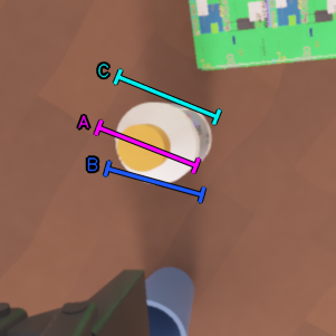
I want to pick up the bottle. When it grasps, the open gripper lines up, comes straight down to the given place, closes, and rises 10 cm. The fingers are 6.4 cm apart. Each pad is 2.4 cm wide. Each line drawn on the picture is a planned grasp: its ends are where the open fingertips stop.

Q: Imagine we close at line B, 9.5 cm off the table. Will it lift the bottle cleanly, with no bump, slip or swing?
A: No
